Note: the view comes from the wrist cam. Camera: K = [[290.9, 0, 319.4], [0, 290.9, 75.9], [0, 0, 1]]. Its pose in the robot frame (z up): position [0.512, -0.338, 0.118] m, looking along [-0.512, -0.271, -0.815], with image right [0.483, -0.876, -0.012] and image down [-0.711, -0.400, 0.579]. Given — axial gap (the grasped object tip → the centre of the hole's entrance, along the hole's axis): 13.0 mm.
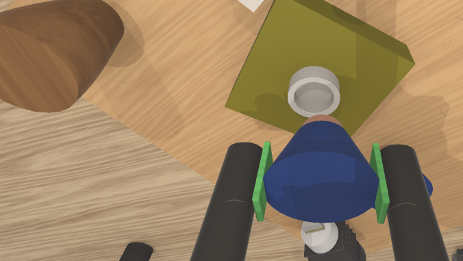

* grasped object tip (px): (322, 129)
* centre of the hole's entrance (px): (313, 98)
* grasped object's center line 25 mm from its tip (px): (321, 186)
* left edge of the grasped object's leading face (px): (302, 128)
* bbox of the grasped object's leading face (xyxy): [302, 114, 341, 142]
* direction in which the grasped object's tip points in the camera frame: [0.02, -0.57, 0.82]
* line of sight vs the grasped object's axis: 45°
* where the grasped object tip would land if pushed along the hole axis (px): (322, 107)
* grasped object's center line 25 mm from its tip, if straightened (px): (321, 186)

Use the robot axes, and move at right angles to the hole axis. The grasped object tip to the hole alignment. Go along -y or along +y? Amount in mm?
+y, 5.3 mm

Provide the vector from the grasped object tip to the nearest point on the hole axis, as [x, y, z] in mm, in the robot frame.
[2.3, 5.3, 0.0]

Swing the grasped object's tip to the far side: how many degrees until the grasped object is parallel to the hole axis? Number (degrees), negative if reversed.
0

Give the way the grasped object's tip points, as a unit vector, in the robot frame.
[0.00, -0.01, -1.00]

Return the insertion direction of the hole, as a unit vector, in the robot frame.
[0.00, 0.00, -1.00]

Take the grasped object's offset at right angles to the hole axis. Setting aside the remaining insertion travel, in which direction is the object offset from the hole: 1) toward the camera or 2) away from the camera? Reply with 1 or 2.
2
